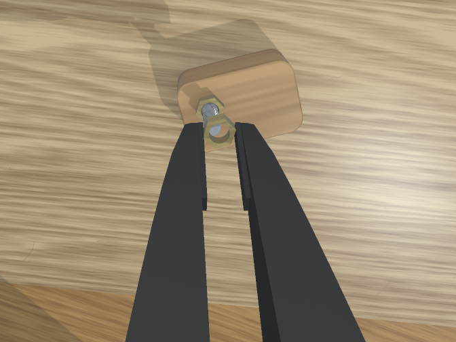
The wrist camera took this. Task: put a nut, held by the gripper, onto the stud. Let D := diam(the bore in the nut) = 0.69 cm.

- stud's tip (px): (212, 128)
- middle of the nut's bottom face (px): (218, 127)
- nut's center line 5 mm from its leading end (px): (219, 133)
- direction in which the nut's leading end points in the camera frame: [0.01, -0.36, 0.93]
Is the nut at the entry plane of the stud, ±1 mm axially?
no
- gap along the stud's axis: 5.1 mm
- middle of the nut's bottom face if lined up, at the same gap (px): (213, 133)
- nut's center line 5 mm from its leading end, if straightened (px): (219, 133)
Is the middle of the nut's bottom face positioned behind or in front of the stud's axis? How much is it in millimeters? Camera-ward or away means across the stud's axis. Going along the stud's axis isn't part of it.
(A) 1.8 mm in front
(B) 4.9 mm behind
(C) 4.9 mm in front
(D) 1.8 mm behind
A
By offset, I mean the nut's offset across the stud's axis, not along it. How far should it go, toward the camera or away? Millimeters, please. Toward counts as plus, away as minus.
-1.8 mm
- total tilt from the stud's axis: 1°
